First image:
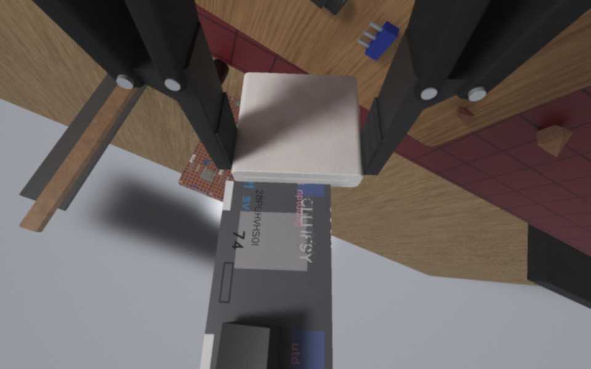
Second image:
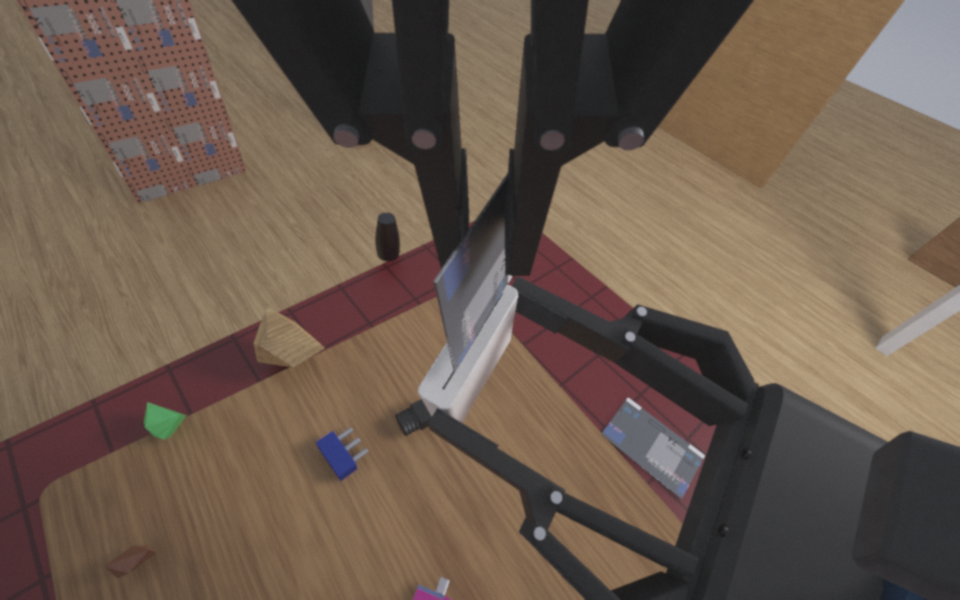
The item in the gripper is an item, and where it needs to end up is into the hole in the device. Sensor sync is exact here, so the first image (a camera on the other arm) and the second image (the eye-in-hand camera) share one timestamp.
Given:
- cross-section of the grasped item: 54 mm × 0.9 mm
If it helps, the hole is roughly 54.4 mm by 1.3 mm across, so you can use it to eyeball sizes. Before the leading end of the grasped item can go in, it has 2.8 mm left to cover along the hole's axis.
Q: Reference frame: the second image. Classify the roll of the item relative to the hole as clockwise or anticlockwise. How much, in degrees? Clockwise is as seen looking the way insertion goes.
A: anticlockwise, 1°
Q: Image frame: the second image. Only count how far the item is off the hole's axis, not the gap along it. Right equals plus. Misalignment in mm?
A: 4.8 mm
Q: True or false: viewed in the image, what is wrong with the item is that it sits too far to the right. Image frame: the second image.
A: True
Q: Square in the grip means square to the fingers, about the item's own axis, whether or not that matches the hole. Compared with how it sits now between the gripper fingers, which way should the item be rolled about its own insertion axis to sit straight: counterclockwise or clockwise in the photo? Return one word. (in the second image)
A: counterclockwise
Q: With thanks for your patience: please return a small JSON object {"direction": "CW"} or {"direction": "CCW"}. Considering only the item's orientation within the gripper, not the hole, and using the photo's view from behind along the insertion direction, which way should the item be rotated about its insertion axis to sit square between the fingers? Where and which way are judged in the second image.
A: {"direction": "CCW"}
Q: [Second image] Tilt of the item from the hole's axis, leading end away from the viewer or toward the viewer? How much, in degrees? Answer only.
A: 0°
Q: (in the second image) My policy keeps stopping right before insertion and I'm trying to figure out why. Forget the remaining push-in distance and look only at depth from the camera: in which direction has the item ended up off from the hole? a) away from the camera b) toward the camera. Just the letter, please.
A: a
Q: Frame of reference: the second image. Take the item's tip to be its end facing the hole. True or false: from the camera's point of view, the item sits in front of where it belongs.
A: False
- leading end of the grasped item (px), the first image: (278, 182)
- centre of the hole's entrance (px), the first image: (295, 178)
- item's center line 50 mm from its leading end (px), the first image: (271, 285)
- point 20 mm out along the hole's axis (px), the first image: (293, 215)
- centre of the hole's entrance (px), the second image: (473, 338)
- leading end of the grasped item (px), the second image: (483, 321)
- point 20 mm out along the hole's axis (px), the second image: (472, 322)
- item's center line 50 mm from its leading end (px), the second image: (484, 269)
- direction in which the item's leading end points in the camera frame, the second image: [0.01, 0.42, 0.91]
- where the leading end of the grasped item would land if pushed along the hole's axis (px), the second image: (483, 324)
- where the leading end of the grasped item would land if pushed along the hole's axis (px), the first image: (278, 177)
